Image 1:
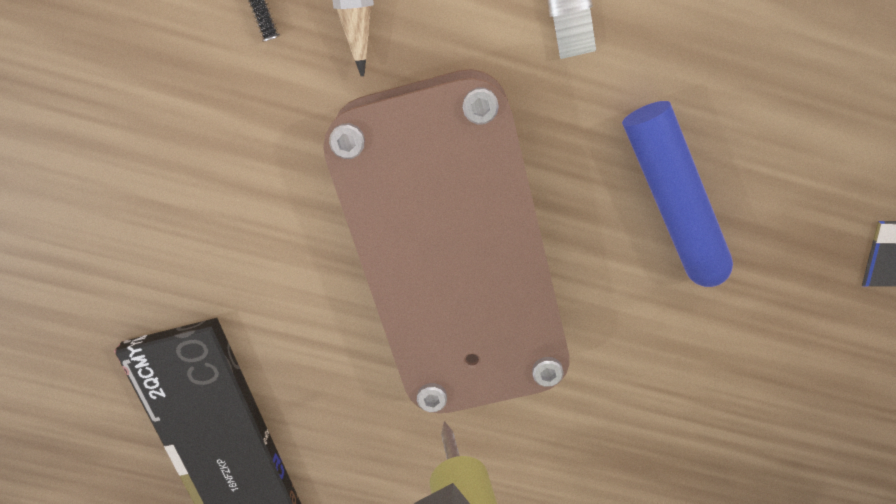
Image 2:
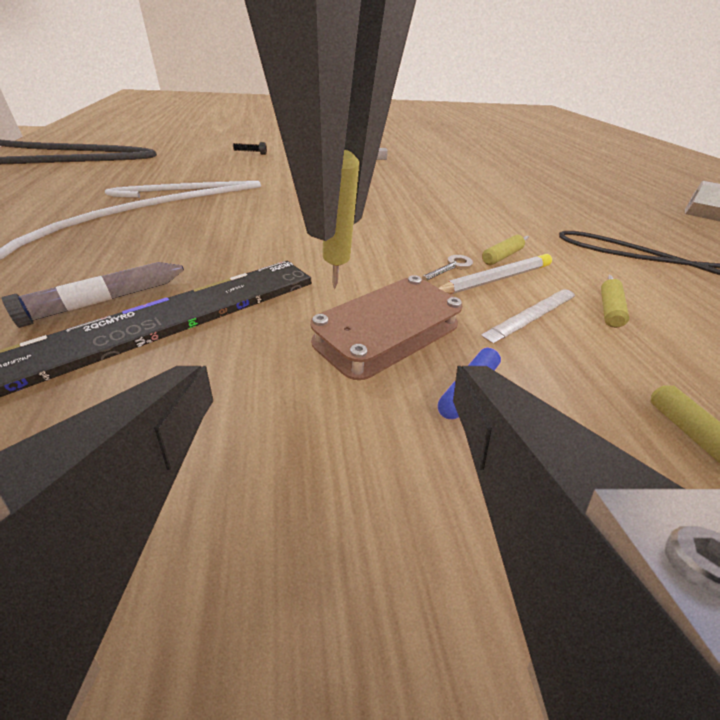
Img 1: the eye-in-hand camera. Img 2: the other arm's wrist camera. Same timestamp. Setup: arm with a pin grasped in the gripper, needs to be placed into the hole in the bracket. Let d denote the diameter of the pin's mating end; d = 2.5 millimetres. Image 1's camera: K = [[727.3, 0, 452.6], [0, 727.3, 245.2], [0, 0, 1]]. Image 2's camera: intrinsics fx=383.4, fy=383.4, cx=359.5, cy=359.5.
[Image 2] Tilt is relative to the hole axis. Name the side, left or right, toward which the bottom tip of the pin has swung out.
left
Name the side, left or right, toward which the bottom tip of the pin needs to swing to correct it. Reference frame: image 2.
right
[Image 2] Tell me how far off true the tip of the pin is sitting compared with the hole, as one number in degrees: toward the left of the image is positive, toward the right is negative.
2°
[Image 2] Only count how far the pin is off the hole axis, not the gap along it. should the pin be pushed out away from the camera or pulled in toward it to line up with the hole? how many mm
pulled in toward the camera, 3.9 mm
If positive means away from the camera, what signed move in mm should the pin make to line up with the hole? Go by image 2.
-3.9 mm
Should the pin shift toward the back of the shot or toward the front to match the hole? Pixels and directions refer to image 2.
Toward the front
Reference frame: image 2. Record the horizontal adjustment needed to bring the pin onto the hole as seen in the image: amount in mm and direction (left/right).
5.8 mm right
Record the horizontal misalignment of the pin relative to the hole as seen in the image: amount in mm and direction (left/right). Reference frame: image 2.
5.8 mm left
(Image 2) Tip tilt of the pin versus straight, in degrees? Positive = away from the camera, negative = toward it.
+10°
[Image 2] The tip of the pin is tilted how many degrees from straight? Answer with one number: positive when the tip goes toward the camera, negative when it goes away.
-10°
